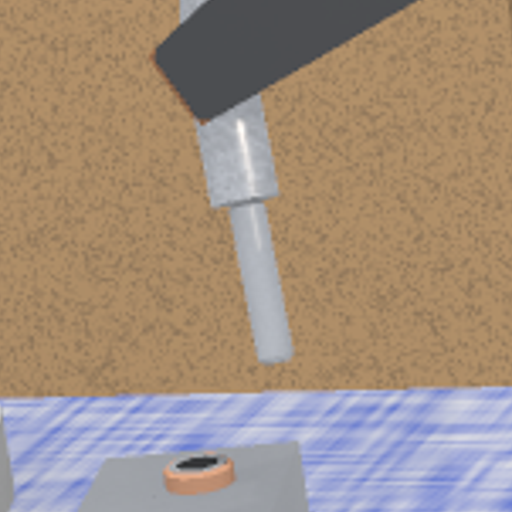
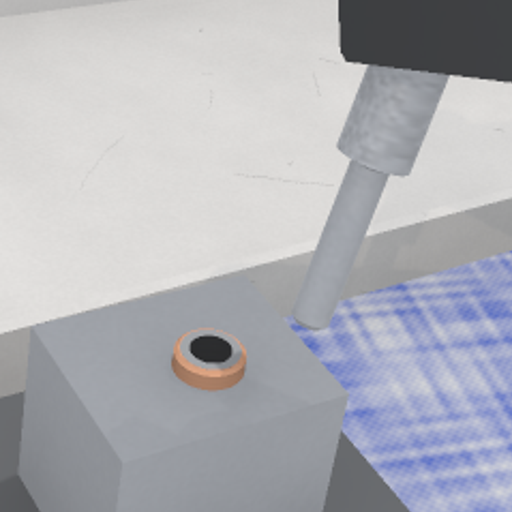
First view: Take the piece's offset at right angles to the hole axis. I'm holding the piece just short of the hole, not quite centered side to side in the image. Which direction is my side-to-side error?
Rightward.
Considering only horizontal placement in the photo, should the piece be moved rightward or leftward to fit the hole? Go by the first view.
It should be moved leftward.
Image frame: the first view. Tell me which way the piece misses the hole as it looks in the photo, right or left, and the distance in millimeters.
Right, 10.2 millimeters
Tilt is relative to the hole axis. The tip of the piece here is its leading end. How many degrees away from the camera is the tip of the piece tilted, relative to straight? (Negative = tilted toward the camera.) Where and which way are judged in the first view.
-18°
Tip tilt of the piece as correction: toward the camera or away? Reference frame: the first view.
As correction, the tip should be tilted 18° away from the camera.
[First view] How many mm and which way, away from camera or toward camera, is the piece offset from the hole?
2.5 mm away from the camera.
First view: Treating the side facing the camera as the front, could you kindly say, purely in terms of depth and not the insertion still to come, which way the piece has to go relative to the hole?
Toward the front
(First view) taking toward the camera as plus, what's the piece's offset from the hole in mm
-2.5 mm
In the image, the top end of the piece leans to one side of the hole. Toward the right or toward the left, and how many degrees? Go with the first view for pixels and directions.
Toward the left, 2°
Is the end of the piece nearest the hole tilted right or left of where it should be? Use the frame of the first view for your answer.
right
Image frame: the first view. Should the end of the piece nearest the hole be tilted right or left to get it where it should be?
left
